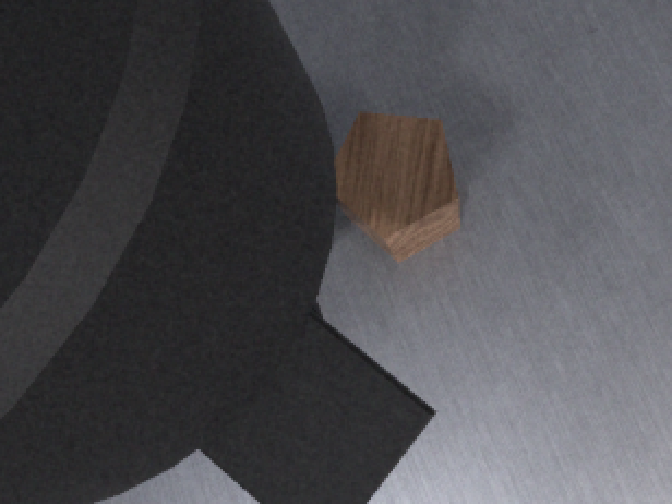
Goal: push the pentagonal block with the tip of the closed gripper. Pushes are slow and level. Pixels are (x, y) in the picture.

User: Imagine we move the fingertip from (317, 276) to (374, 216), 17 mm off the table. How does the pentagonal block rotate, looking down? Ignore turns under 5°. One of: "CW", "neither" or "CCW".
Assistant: neither
